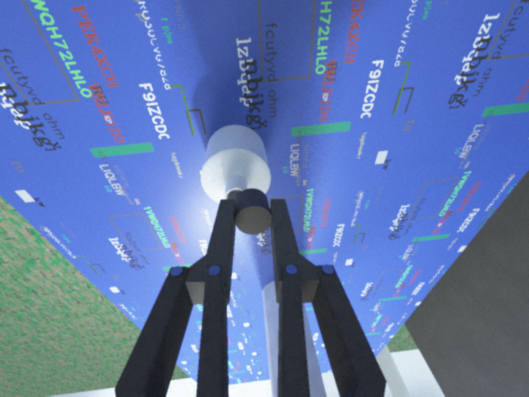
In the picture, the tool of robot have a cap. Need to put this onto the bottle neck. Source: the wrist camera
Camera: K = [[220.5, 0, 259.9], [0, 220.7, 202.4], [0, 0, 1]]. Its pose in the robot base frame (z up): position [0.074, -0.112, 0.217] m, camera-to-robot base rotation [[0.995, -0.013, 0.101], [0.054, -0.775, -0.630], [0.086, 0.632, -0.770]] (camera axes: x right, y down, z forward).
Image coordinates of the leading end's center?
(251, 201)
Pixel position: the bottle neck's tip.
(236, 197)
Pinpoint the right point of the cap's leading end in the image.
(267, 201)
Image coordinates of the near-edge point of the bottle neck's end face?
(235, 187)
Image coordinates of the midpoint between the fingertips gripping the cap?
(252, 210)
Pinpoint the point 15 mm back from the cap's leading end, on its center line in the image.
(253, 215)
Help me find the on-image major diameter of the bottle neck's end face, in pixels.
24 px
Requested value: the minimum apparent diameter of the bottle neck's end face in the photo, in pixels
19 px
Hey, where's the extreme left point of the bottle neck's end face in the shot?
(224, 198)
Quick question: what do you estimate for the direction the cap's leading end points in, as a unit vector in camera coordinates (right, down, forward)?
[-0.10, -0.56, 0.82]
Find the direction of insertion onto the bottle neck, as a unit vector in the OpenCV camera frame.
[-0.09, -0.63, 0.77]
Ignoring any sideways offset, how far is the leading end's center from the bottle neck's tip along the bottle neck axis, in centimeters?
0.78 cm
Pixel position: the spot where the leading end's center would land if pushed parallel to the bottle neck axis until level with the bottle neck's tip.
(250, 194)
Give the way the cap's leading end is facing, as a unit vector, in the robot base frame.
[-0.01, -0.09, -1.00]
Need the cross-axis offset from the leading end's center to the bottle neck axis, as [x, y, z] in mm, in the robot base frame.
[-9.8, -2.3, 0.0]
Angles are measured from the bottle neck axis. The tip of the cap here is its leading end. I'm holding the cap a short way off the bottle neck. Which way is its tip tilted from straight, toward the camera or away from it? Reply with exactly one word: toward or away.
away
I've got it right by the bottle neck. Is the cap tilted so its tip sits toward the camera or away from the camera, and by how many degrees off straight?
Tip away from the camera, 5°
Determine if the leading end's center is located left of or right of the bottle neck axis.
Right
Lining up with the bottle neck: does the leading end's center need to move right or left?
Left
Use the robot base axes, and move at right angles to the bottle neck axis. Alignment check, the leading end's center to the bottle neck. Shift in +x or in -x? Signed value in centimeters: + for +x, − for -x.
-0.98
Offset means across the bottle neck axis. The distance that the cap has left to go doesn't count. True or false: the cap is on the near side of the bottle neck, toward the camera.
True
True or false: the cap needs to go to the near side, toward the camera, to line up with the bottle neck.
False
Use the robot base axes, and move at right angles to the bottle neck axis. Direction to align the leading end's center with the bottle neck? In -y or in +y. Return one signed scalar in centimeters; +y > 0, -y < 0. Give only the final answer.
-0.23
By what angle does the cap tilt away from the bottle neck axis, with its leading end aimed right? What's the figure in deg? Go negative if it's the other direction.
-1
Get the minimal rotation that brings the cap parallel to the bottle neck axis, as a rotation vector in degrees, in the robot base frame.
[5, 0, 0]
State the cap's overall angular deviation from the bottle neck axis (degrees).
5 degrees
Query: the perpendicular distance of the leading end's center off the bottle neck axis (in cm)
1.00 cm
